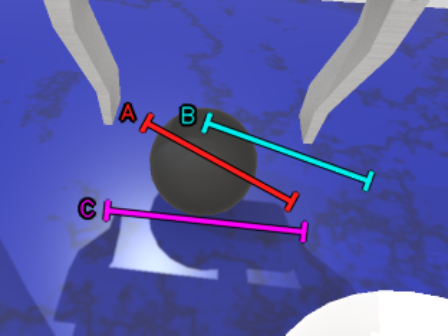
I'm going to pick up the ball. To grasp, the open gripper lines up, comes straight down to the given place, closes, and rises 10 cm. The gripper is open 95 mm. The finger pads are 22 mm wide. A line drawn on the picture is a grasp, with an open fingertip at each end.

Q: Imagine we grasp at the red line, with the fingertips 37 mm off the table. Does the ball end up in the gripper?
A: Yes.
